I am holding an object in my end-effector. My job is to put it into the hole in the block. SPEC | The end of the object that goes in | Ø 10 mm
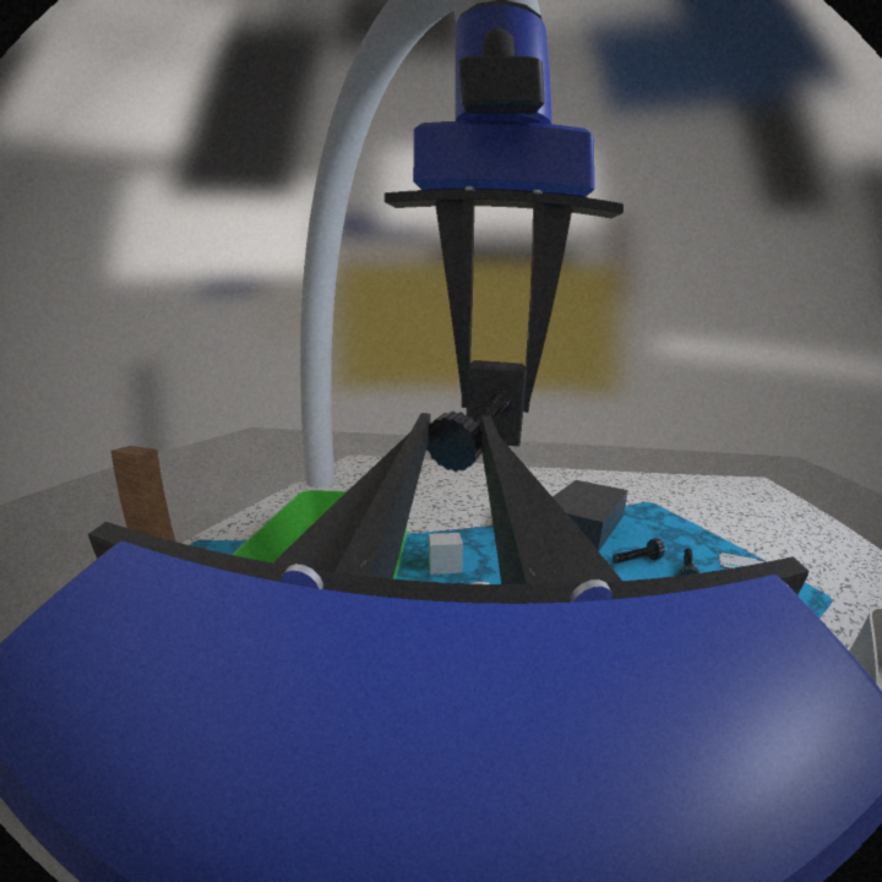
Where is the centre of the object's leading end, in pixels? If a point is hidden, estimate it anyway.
(502, 398)

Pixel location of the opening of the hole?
(499, 405)

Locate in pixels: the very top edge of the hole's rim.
(499, 396)

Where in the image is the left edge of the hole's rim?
(489, 405)

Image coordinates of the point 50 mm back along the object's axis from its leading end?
(461, 434)

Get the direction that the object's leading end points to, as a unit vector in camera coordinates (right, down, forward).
[0.48, -0.40, 0.78]

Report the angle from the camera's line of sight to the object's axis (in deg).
27°

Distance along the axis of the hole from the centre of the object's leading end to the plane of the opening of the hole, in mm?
Can't tell exactly when looking along the axis: probably 0 to 17 mm. A side view would help.

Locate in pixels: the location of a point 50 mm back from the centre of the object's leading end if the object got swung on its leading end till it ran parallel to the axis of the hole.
(502, 421)

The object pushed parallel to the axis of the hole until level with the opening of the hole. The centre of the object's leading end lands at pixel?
(502, 397)

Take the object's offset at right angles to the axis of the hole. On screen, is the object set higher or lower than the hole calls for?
higher

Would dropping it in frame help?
Yes

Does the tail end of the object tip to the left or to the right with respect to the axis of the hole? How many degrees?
Left, 20°

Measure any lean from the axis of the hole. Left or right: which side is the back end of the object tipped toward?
Left

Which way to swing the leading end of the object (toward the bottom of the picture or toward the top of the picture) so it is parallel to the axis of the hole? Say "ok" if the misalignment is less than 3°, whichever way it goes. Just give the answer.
Down

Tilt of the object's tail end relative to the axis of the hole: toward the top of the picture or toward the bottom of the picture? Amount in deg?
Down, 9°

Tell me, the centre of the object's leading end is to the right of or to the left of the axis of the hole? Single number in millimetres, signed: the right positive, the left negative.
1.7

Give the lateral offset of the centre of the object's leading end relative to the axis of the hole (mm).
4.9 mm
